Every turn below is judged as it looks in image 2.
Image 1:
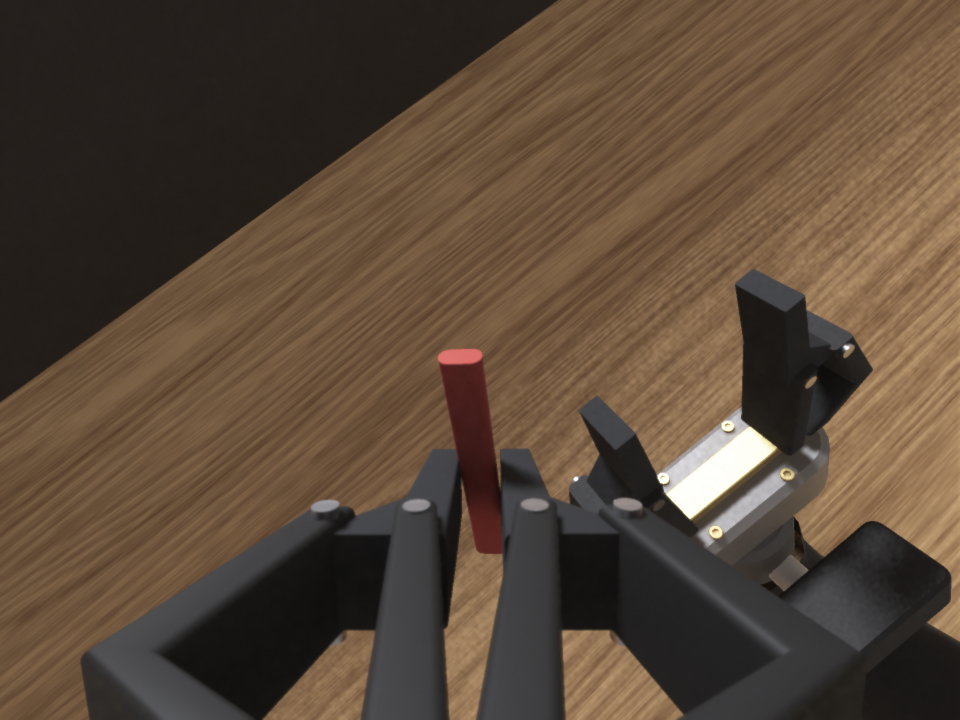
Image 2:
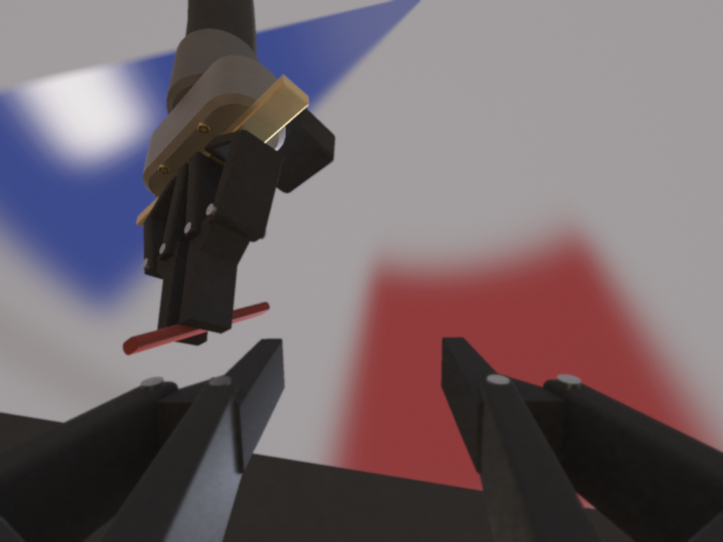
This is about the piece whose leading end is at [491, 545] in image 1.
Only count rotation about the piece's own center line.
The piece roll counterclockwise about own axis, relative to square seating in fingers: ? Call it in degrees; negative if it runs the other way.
5
